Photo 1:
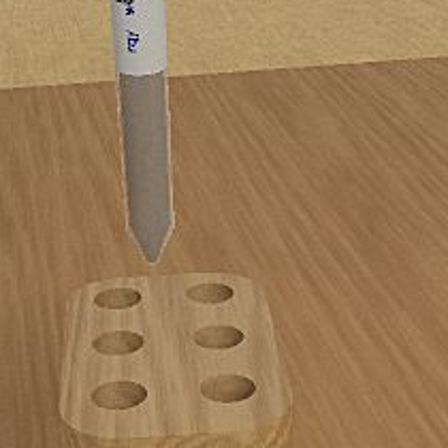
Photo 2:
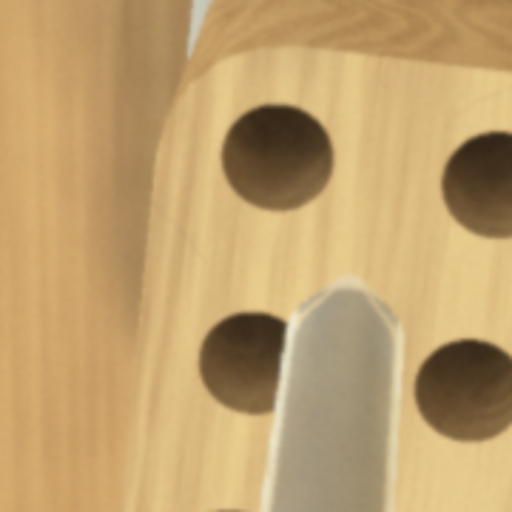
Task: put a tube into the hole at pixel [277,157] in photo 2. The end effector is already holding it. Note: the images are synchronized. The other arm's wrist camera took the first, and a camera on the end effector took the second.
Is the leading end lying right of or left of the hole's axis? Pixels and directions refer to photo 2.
Right
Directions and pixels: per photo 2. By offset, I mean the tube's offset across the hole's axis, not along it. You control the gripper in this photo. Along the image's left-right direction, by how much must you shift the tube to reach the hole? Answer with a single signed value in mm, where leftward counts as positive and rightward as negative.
+7.2 mm
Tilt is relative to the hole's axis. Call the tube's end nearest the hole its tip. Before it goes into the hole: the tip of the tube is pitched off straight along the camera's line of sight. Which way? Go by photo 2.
Toward the lens
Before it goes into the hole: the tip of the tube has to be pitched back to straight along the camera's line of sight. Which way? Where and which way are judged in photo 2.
Away from the lens
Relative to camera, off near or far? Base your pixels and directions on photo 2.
Far
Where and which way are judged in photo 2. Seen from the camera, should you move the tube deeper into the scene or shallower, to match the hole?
Shallower
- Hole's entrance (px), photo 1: x=117, y=298
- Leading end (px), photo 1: x=152, y=263
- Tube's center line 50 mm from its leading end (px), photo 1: x=137, y=5
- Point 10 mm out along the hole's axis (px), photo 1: x=114, y=252
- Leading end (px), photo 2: x=350, y=287
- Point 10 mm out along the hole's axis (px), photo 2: x=269, y=198
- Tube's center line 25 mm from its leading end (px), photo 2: x=331, y=469
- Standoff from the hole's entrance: 10.3 mm
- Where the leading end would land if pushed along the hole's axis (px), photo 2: x=353, y=241
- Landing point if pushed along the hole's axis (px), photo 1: x=154, y=311
